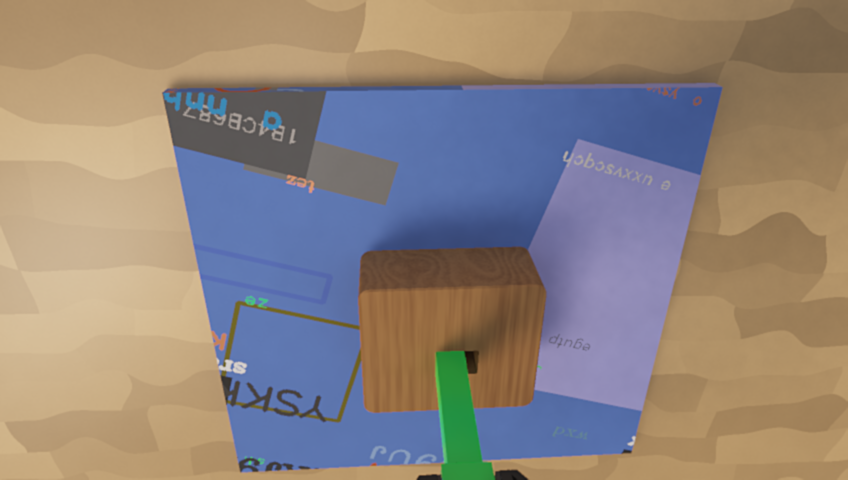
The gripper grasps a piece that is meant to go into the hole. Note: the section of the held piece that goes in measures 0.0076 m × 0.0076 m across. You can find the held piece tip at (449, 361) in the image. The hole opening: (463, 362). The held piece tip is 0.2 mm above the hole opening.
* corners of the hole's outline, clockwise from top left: (448, 351), (479, 350), (477, 373), (448, 374)
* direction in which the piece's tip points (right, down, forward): [-0.05, -0.49, 0.87]
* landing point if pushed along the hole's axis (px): (449, 361)
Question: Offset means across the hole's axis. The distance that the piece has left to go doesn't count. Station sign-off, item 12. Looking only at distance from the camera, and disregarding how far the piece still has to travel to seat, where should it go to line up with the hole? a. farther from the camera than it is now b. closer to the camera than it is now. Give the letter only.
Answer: a
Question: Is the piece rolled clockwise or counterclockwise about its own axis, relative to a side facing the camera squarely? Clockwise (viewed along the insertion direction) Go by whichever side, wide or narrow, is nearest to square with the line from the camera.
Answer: clockwise
